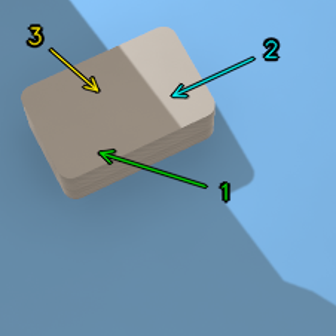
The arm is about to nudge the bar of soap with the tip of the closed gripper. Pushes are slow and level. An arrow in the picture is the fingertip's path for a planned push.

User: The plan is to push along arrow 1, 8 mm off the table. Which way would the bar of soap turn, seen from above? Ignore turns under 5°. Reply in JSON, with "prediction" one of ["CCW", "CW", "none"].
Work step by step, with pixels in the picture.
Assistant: The push goes from (205, 186) to (100, 153).
In the picture, it goes mostly left.
The center of mass is at (119, 113). Projected to the push's height, it's at (120, 118).
The push's line passes below the center of mass.
Pushing left, below the center of mass, turns it clockwise.
Answer: {"prediction": "CW"}
